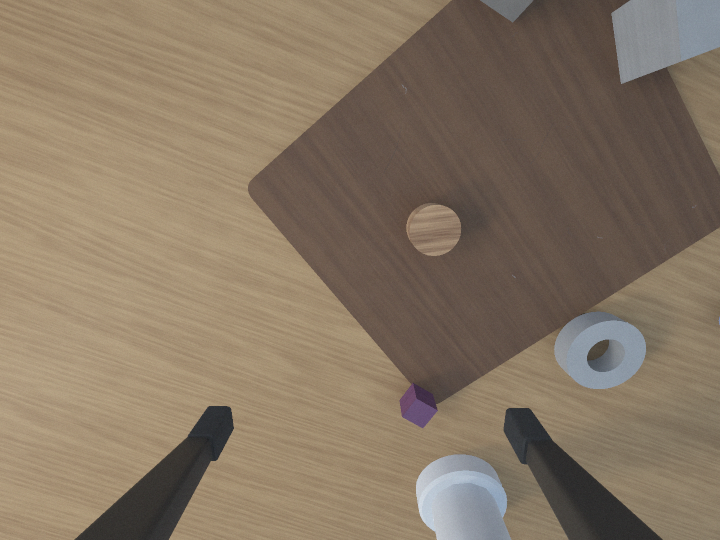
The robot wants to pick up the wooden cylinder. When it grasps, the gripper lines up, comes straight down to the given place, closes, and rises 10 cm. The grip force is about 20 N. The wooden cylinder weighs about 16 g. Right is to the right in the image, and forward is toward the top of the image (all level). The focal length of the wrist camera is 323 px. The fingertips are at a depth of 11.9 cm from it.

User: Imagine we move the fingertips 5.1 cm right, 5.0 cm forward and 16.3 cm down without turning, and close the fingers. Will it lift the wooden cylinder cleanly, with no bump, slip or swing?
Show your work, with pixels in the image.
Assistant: Open fingertips: [368, 225] and [492, 224]
Their height above the table: 1.0 cm
Way in: clear.
The fingers overlap it by 1.2 cm from their tips.
Width at the pads: 3.9 cm
Once gripped, the pads press on it head-on.
Weight: about 16 g
Center of mass: [432, 228], 0.3 cm horizontally from the middle of where it's gripped
The pads can hold that.
Answer: Yes.

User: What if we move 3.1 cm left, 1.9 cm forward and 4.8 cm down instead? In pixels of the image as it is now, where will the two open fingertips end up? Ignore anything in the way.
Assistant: [205, 317] and [405, 317]

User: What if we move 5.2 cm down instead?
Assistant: [272, 348] and [463, 348]

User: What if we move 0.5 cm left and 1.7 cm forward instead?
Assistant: [214, 378] and [495, 379]

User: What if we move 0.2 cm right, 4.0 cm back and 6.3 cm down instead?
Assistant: [285, 399] and [455, 400]

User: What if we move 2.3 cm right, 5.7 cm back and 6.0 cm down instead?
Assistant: [320, 427] and [489, 429]

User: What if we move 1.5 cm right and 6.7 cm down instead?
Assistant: [305, 334] and [481, 335]
